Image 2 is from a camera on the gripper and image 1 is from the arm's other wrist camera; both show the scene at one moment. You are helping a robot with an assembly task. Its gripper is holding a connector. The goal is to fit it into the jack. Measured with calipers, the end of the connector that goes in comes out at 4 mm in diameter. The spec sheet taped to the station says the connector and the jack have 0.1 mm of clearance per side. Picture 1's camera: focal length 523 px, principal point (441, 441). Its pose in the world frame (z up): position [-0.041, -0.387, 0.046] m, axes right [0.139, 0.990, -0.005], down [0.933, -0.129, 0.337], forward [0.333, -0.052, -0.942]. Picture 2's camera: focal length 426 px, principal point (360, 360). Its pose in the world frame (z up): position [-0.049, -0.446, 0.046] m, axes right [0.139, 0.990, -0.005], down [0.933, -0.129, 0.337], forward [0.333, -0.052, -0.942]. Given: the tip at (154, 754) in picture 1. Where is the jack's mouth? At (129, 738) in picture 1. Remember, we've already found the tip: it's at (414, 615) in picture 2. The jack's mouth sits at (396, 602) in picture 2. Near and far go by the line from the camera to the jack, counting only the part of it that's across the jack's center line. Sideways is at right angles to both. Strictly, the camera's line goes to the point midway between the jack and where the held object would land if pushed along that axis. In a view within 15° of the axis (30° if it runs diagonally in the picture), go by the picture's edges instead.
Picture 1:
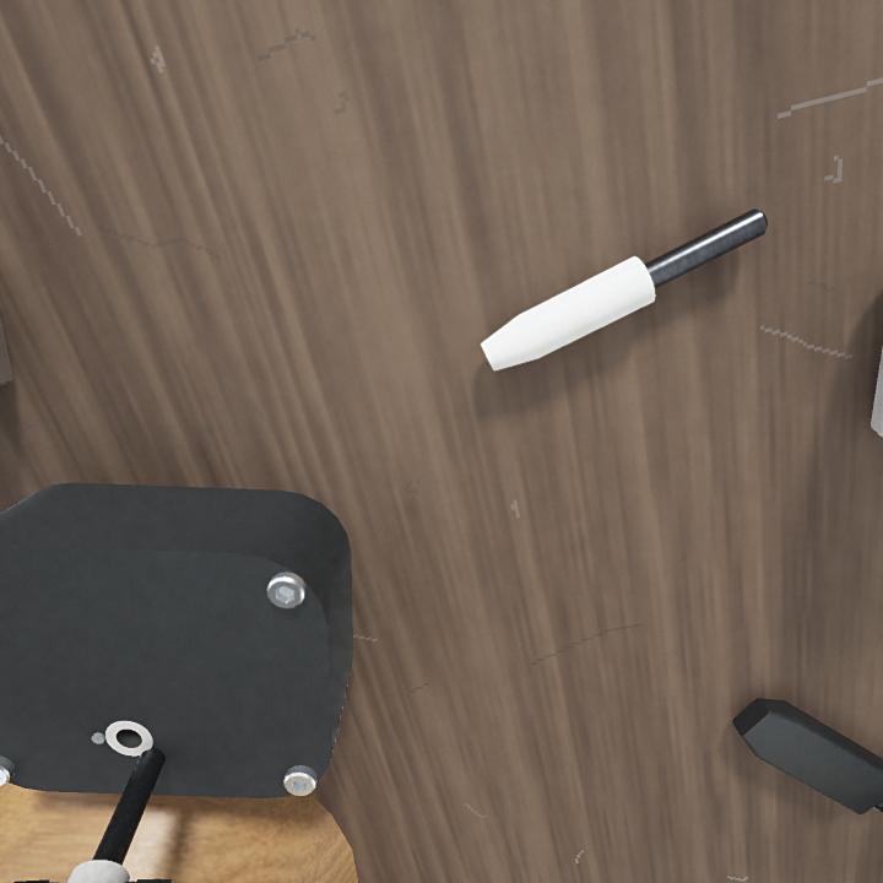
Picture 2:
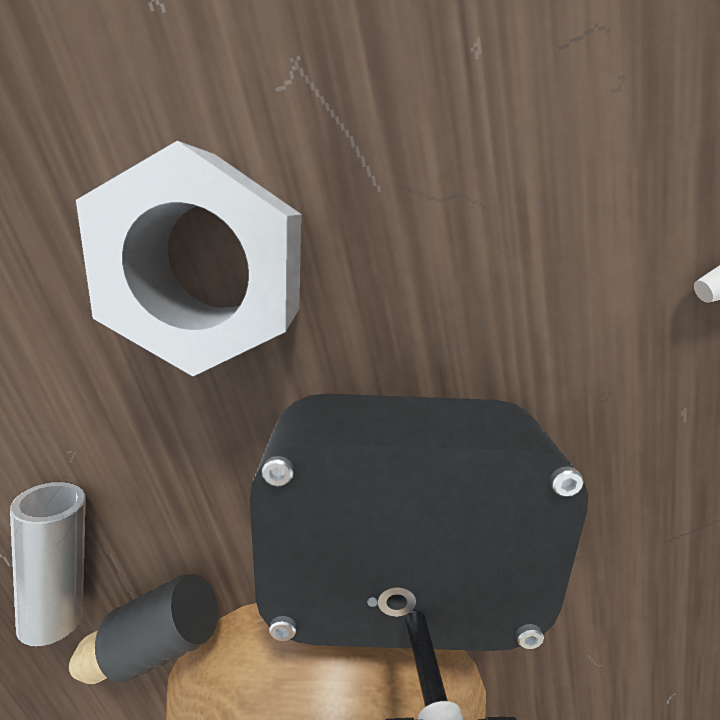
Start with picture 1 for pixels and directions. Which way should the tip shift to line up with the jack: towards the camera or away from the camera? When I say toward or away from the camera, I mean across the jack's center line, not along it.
Towards

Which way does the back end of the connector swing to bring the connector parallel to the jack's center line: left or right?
Left

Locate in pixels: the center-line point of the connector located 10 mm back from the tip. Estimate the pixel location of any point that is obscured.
(127, 816)

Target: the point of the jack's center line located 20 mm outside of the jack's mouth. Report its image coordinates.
(41, 873)

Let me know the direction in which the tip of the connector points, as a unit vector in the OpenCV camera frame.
[-0.11, -0.37, 0.92]

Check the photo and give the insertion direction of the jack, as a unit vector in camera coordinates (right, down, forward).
[0.01, -0.34, 0.94]

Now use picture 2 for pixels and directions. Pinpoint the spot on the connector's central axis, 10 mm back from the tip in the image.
(426, 665)

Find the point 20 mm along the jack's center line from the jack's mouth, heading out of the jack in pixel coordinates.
(406, 712)

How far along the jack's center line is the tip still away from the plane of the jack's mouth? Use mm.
0.3 mm

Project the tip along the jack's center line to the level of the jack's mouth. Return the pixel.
(414, 614)

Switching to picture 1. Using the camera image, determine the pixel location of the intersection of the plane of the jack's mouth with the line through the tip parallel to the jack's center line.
(155, 753)
